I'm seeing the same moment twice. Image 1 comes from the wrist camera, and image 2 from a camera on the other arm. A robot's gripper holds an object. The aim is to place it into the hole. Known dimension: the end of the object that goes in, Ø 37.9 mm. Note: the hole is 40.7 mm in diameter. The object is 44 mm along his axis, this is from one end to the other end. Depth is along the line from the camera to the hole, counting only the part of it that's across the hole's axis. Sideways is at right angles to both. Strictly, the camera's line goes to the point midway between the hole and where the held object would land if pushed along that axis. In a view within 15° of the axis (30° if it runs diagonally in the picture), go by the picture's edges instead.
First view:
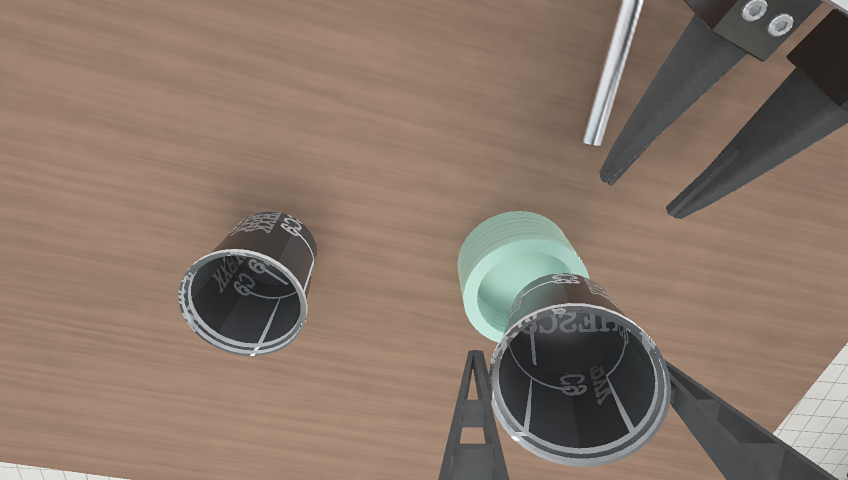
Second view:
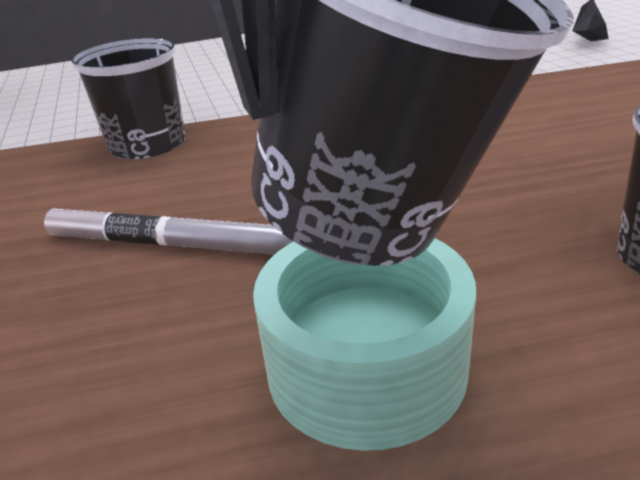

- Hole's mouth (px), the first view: [526, 295]
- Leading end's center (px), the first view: [562, 325]
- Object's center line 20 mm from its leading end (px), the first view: [567, 349]
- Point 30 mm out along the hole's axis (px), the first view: [545, 343]
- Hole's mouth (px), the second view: [362, 282]
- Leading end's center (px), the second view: [346, 197]
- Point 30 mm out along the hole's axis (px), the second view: [357, 168]
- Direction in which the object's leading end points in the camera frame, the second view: [-0.24, 0.73, 0.64]
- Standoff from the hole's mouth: 0.0278 m
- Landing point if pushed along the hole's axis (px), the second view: [352, 305]
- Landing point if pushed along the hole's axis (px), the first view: [543, 282]

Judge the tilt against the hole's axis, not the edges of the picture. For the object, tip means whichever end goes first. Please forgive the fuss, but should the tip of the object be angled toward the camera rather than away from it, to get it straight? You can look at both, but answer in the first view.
Yes

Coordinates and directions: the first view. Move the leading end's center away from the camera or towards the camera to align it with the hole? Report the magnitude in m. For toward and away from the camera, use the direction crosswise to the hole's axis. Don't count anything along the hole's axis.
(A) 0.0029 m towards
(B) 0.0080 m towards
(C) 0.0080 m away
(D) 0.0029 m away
D

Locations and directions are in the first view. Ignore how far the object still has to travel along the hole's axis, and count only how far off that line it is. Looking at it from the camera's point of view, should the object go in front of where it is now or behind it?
behind

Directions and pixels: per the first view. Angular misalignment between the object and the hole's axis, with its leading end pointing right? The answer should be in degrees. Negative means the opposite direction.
6

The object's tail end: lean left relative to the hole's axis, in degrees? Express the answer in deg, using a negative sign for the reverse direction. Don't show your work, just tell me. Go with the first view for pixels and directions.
6
